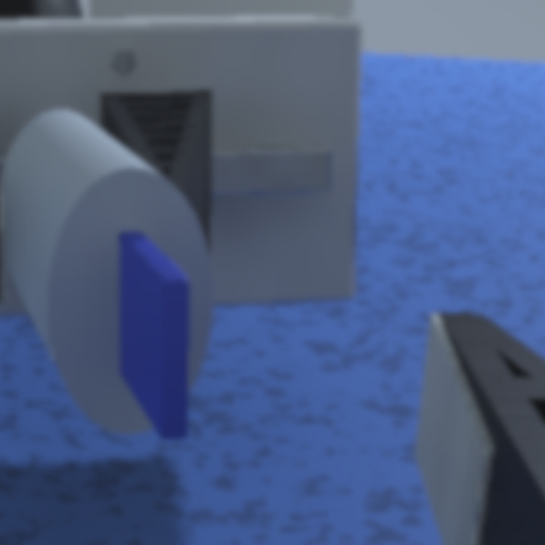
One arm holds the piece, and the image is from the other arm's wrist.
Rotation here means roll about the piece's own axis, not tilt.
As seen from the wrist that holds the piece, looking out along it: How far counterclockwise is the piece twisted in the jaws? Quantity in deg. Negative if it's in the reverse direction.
0

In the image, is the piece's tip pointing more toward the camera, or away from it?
toward

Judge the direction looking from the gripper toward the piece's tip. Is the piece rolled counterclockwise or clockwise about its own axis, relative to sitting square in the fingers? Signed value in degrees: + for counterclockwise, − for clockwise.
0
